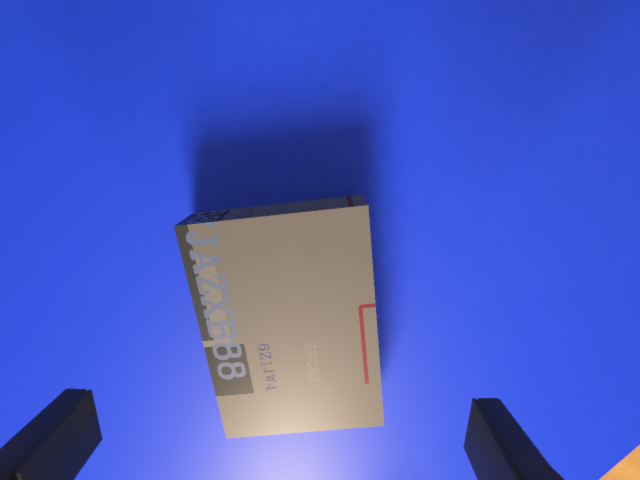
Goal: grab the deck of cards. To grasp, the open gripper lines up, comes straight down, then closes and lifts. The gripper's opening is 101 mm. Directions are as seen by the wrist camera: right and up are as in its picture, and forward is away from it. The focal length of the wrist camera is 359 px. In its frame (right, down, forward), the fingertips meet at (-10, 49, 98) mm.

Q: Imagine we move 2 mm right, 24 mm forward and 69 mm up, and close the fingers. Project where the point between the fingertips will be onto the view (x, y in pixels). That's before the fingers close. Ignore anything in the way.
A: (296, 180)

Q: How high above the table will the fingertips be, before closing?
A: 3 mm

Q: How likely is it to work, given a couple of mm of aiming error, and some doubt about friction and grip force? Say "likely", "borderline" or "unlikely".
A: unlikely
